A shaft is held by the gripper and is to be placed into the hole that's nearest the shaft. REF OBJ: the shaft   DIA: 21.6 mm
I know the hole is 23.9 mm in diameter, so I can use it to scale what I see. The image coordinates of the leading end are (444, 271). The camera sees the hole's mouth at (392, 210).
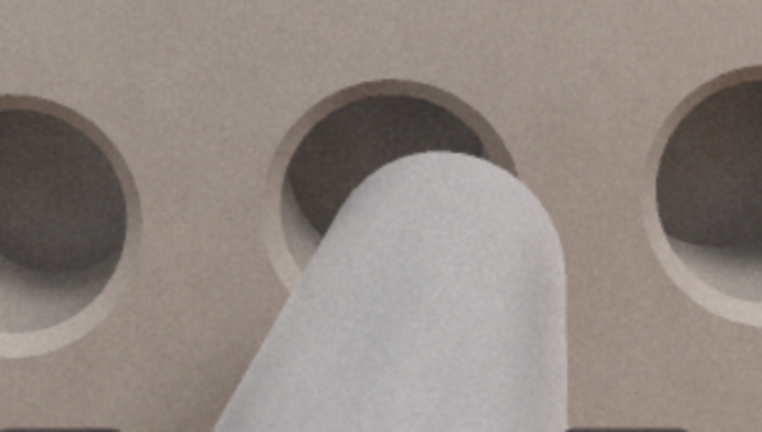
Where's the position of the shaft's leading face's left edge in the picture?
(325, 266)
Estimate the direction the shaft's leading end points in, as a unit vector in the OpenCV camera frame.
[0.15, -0.01, 0.99]
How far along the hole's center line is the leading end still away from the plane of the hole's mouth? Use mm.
Hard to tell from nearly end-on: about 20 to 36 mm. A side view would help.
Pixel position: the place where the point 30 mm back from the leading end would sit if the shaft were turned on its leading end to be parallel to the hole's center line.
(474, 398)
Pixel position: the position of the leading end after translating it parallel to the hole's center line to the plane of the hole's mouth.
(429, 210)
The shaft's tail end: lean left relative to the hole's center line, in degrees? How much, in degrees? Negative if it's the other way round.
+9
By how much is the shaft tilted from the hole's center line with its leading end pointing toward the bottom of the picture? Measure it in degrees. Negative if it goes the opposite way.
-1
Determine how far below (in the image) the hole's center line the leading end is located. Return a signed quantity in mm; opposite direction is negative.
0
